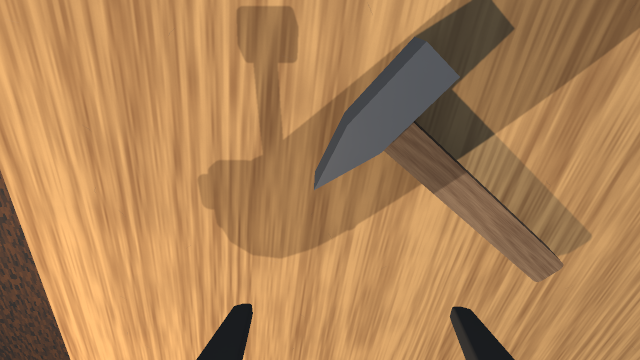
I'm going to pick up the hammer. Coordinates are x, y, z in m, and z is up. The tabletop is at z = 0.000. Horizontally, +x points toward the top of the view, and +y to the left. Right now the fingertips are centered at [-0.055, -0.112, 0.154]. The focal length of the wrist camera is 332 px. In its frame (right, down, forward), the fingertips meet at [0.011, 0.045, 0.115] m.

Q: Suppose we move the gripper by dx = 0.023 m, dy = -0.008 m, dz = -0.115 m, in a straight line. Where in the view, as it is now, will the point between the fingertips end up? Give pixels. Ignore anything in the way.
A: [354, 133]

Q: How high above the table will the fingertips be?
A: 0.039 m

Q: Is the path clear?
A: Yes

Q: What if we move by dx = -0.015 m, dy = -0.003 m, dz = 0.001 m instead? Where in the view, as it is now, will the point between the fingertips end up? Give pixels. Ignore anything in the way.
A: [357, 341]

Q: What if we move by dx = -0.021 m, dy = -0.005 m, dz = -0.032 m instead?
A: [355, 286]

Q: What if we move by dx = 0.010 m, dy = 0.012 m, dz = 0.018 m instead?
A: [316, 336]

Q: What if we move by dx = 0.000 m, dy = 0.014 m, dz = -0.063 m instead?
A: [316, 210]

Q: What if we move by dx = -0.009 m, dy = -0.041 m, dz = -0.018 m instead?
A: [447, 291]

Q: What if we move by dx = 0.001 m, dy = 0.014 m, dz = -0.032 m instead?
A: [314, 247]
